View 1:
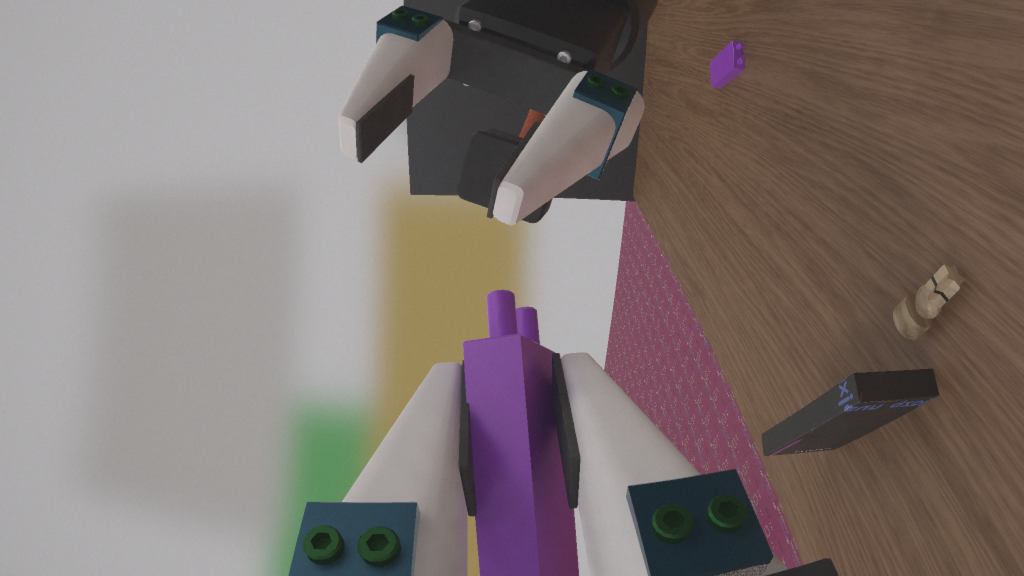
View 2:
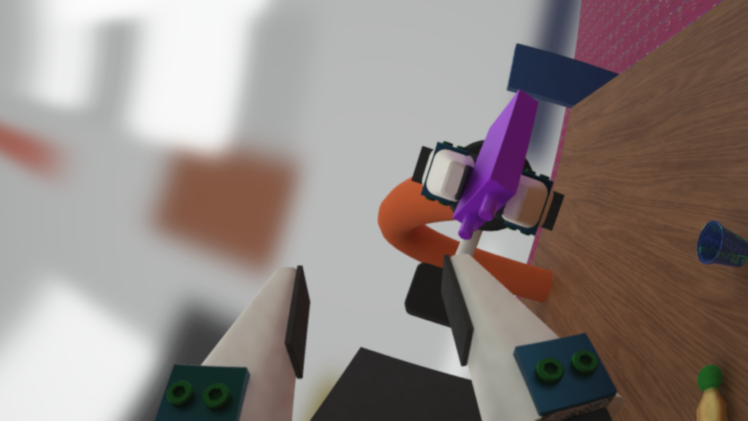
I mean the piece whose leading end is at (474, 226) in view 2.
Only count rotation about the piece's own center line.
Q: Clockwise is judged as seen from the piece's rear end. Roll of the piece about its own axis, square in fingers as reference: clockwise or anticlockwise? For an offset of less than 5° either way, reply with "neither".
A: anticlockwise
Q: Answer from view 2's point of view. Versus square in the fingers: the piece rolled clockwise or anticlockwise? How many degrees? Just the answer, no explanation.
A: clockwise, 19.0°
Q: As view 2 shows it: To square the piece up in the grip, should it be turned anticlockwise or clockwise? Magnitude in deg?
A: anticlockwise, 19.0°
